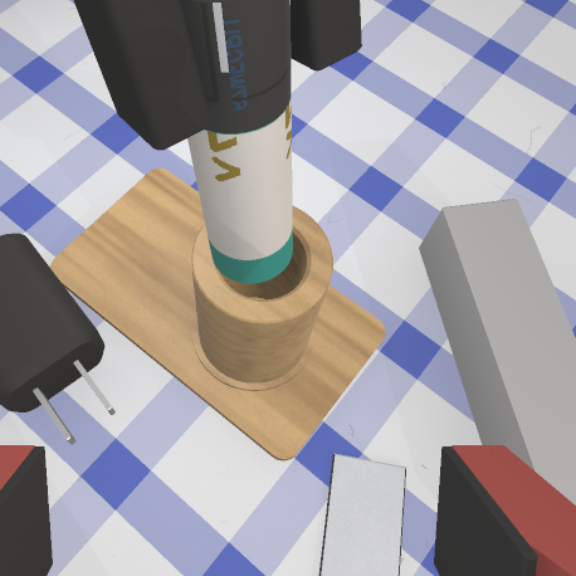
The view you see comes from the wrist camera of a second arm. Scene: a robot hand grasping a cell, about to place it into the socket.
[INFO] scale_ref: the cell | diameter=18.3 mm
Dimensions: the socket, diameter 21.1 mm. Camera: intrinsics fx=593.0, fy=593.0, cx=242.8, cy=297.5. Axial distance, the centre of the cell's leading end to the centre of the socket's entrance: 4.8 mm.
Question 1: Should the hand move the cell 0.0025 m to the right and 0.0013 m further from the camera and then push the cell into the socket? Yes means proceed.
No. Swing the cell's tail end 6.8° to the right and 6.4° nearer to the camera, pivoting on its tip. Then make that move, and guide it straight in.

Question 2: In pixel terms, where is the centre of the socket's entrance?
x=262, y=257

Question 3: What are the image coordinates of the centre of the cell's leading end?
x=252, y=250

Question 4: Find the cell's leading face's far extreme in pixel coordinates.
x=256, y=219

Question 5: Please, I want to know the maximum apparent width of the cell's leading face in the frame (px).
81

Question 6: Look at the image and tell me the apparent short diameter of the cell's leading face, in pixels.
65

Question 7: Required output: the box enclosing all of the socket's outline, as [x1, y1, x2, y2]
[217, 218, 307, 298]

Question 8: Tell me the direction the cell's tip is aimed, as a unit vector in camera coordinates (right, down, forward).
[0.08, 0.53, 0.85]
